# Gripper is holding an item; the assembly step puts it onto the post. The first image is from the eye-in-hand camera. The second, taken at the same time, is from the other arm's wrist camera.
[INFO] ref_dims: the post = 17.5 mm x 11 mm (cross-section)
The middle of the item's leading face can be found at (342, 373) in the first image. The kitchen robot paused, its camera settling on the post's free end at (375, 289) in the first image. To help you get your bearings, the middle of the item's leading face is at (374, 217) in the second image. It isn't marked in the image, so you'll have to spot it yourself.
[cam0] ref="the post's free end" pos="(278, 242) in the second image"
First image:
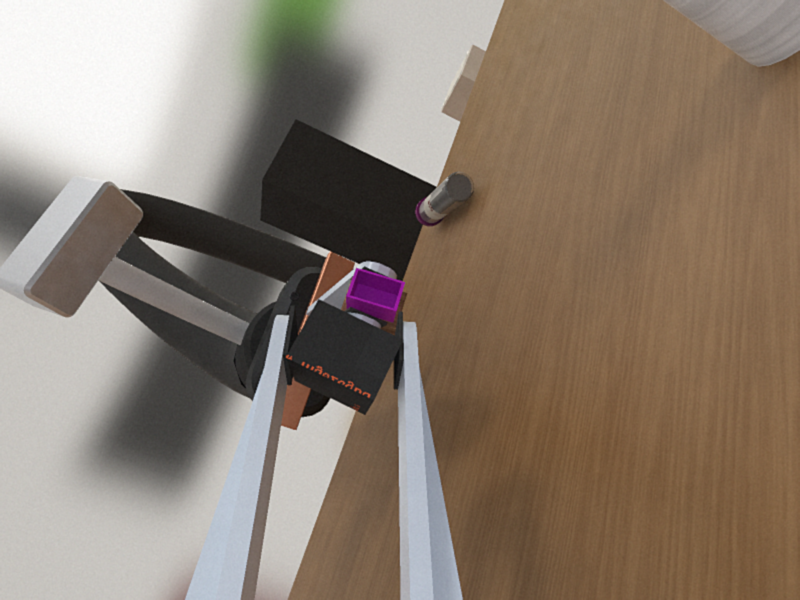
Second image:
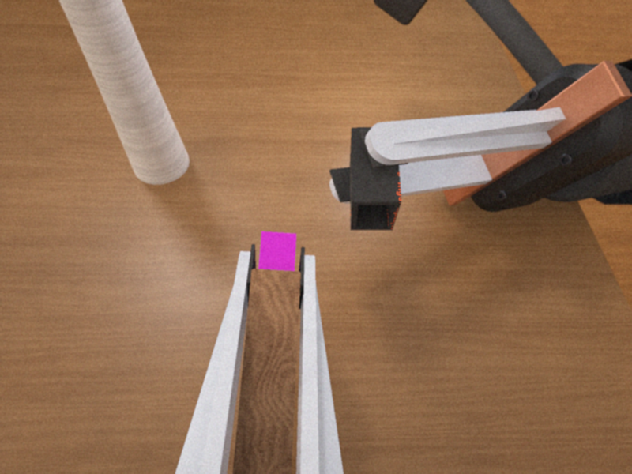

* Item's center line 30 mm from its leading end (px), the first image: (345, 348)
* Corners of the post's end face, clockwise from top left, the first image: (356, 267), (405, 282), (396, 311), (346, 296)
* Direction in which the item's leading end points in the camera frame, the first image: [-0.13, 0.32, 0.94]
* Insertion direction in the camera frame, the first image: [-0.09, 0.33, 0.94]
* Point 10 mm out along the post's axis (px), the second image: (280, 215)
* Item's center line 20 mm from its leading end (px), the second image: (372, 169)
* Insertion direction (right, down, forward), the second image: [-0.03, 0.94, -0.35]
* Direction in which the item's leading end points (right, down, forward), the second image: [-0.03, 0.92, -0.39]
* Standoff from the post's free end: 11.1 mm
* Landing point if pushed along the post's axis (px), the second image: (374, 247)
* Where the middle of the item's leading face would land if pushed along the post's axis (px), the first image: (343, 380)
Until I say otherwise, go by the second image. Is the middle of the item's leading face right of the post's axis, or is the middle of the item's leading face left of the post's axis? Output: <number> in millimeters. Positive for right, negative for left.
32.7
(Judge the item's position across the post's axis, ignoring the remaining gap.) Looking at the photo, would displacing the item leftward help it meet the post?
Yes
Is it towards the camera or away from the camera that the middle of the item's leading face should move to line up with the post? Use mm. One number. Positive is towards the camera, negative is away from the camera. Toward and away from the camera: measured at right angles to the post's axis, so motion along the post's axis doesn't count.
2.9
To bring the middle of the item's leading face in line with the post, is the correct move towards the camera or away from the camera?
Towards
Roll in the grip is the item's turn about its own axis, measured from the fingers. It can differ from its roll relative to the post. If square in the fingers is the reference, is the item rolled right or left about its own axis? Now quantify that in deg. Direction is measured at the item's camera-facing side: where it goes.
Left, 23.2°
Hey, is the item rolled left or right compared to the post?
Left
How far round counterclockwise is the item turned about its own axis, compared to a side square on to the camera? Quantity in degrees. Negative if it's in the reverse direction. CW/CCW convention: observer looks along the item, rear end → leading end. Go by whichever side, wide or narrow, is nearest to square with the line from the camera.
5.9
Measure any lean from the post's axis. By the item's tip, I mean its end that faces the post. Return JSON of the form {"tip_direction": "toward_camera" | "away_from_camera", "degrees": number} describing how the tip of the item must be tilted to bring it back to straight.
{"tip_direction": "away_from_camera", "degrees": 2.3}
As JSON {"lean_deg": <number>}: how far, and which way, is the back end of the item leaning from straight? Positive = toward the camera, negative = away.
{"lean_deg": -2.3}
